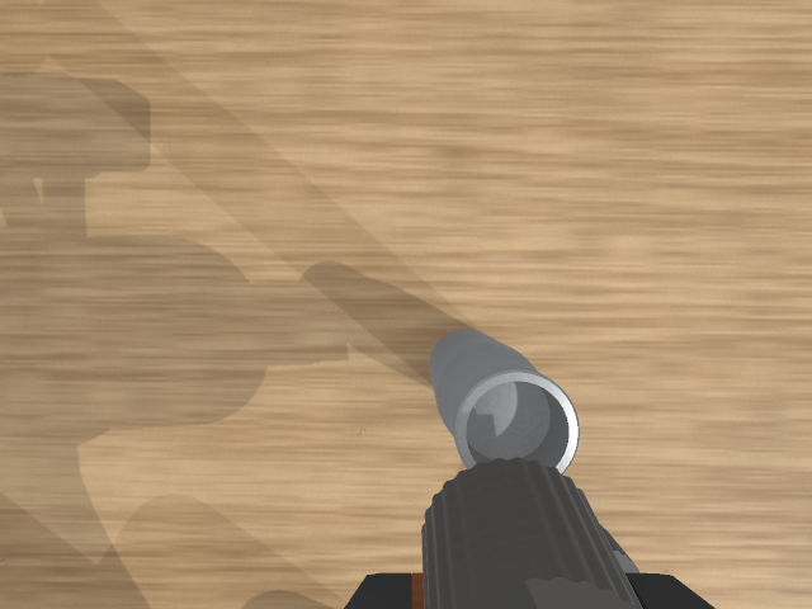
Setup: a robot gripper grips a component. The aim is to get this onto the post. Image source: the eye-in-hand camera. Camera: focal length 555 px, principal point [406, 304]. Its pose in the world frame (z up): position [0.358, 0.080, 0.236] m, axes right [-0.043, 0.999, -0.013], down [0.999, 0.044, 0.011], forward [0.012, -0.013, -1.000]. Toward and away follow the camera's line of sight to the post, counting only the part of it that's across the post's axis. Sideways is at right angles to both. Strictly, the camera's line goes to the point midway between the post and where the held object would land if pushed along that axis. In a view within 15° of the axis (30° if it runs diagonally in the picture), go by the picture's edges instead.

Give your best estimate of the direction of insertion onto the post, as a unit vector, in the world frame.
[0.00, 0.00, -1.00]

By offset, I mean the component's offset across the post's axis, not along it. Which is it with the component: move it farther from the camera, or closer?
Move it closer to the camera, 11.6 mm.

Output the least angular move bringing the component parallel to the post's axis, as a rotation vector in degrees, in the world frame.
[1, -15, 0]

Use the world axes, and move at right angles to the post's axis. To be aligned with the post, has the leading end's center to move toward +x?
no

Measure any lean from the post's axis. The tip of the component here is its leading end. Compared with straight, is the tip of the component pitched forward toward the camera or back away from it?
The tip is pitched forward toward the camera.

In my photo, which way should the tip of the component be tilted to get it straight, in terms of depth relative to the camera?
Away from the camera

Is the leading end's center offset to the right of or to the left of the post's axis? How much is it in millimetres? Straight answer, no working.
left, 11.5 mm

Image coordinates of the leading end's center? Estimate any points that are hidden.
[507, 533]

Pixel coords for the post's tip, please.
[517, 432]

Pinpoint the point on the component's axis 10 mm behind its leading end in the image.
[517, 572]

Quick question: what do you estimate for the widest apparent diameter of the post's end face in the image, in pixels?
120 px

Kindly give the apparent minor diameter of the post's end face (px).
119 px

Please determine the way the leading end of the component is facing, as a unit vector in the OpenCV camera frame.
[0.00, -0.27, 0.96]

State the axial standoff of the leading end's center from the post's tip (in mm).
14.1 mm

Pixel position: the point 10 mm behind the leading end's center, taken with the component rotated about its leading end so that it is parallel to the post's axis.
[517, 558]

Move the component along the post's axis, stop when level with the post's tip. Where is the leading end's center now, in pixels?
[496, 505]
